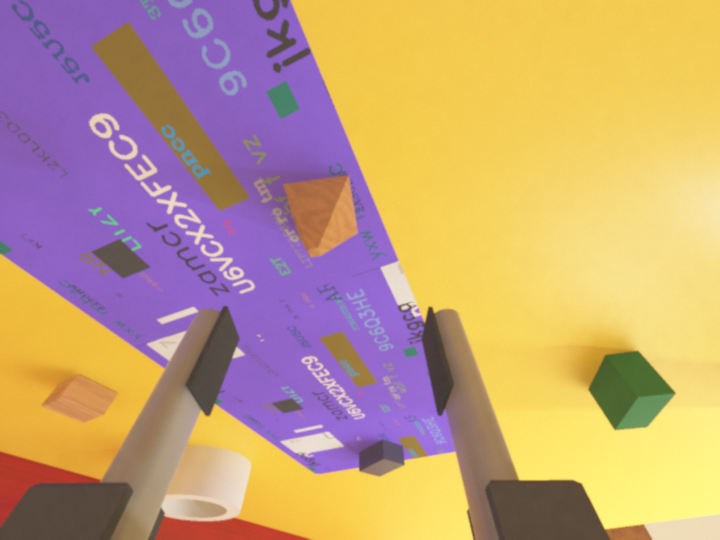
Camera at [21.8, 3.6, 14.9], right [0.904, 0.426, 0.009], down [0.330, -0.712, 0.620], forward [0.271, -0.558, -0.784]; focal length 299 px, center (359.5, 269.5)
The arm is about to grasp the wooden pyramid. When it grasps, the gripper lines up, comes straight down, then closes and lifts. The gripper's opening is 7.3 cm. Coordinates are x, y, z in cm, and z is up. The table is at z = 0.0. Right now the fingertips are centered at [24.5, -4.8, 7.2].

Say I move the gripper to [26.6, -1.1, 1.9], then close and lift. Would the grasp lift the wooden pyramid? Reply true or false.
false

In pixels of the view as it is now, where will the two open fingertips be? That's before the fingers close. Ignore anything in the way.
[329, 201] and [483, 202]

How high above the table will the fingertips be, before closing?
1.9 cm

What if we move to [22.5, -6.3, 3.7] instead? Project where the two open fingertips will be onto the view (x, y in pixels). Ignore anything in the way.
[209, 274] and [359, 275]

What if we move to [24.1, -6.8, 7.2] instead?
[215, 350] and [389, 350]

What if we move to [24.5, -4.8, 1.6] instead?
[268, 243] and [405, 243]

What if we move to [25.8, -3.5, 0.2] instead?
[303, 219] and [434, 220]

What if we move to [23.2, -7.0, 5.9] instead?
[202, 323] and [365, 323]

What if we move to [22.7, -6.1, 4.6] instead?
[206, 286] and [365, 286]

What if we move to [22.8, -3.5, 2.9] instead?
[230, 223] and [389, 224]
